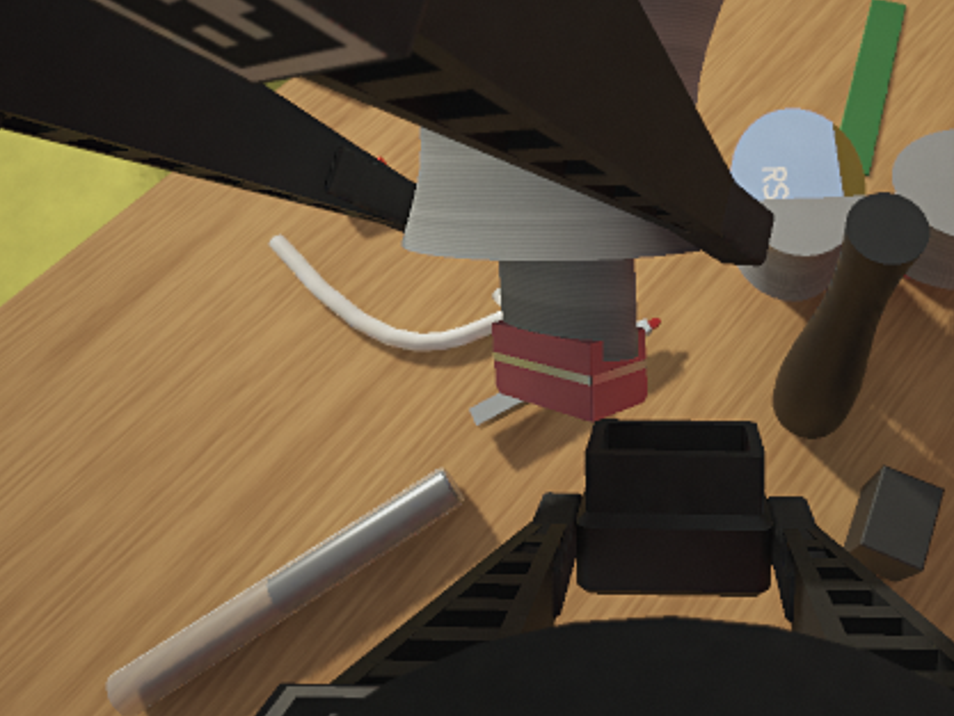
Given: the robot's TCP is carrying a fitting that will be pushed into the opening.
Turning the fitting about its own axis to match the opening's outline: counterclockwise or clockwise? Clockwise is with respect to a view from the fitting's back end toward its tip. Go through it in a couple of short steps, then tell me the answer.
Across its tip, its midline runs from (542, 406) to (595, 388)
Matched to the opening, that would run from (564, 409) to (574, 386)
So it's rolled about 41° clockwise
Final answer: counterclockwise
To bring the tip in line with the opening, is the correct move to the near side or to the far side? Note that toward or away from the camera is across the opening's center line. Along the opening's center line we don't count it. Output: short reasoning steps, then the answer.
Tip at (569, 397), opening at (675, 436)
Gap along the axis ≈ 8.4 mm
Pushed straight in, it lands at (570, 448)
Its miss has a component of 10.5 px to the near side
Scale that way ≈ 2.21 px/mm
Offset = 10.5 / 2.21 = 4.8 mm
Final answer: far side
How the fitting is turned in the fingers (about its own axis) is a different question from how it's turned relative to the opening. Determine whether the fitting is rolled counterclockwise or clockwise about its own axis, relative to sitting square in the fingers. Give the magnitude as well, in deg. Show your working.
Across its tip, its midline runs from (542, 406) to (595, 388)
Square in the fingers, that would run from (544, 407) to (593, 388)
So it's rolled about 5° clockwise
Final answer: clockwise, 5°
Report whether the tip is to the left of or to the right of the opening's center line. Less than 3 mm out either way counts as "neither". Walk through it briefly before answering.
Tip at (569, 397), opening at (675, 436)
Gap along the axis ≈ 8.4 mm
Pushed straight in, it lands at (570, 448)
Its miss has a component of 105.1 px left
Scale that way ≈ 6.09 px/mm
Offset = 105.1 / 6.09 = 17.3 mm
Final answer: left
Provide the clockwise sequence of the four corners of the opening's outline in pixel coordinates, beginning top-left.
(606, 423), (744, 425), (751, 451), (599, 449)
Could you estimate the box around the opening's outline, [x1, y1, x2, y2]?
[599, 423, 751, 451]
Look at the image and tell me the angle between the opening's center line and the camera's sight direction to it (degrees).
70°
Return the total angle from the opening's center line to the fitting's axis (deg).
3°
